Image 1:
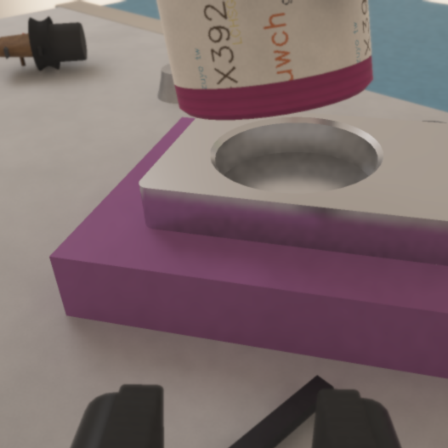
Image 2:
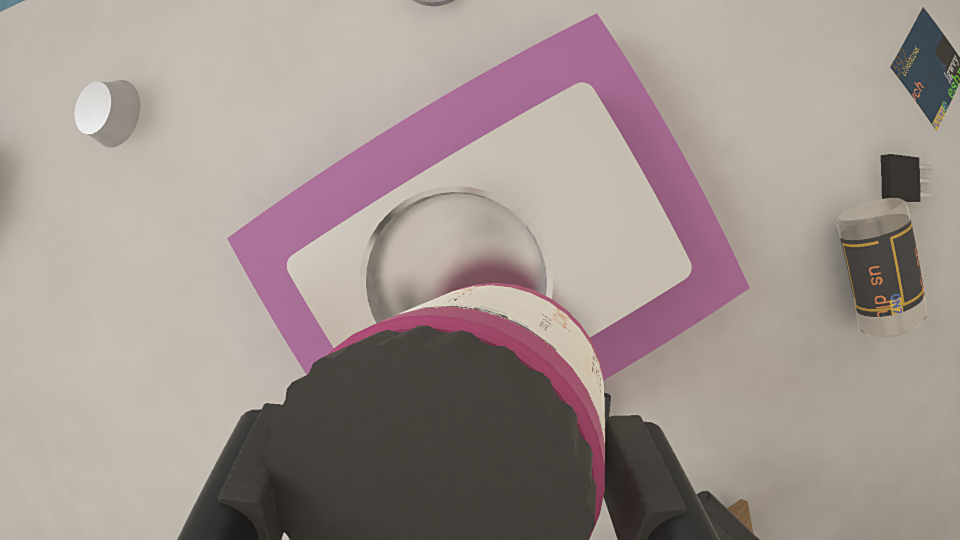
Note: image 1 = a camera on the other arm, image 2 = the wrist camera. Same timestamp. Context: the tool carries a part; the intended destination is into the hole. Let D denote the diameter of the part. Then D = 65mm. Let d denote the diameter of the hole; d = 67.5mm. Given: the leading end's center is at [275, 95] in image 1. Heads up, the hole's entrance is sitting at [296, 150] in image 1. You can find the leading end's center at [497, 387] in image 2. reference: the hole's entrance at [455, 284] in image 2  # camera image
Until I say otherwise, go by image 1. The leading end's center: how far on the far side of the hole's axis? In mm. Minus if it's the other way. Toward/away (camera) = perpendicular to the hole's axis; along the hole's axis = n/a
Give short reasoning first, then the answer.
Leading end at [275, 95], hole at [296, 150]
Gap along the axis ≈ 35.0 mm
Pushed straight in, it lands at [276, 186]
Its miss has a component of 35.7 px to the near side
Scale that way ≈ 1.18 px/mm
Offset = 35.7 / 1.18 = 30.3 mm
So: -30.3
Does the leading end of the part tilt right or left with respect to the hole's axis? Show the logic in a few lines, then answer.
Leading end at [275, 95]
20 mm back along its center line: [267, 33]
If it were straight, that would be at [275, 34]
The difference has a component of 8.2 px left
At about 3.13 px/mm, that's 8.2 / 3.13 = 2.6 mm
Its tail end leans asin(2.6 / 20) = 7° that way, so its leading end points right
So: Right
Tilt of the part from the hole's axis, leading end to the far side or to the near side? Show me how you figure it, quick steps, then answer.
If it were straight, the part would be seen about 70° from end-on
It's seen about 79° from end-on
Its tail end leans 79 - 70 = 9° to the far side, so its leading end points to the near side
So: Near side
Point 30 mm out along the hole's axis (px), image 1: [296, 79]
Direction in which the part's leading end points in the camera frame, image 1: [0.14, 0.90, 0.41]
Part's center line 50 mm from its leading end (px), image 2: [454, 451]
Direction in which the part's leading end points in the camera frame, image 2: [0.22, -0.07, 0.97]
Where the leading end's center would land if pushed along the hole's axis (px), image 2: [496, 357]
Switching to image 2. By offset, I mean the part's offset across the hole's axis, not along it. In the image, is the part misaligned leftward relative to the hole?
No
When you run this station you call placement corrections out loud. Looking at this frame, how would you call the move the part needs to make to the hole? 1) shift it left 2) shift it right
1
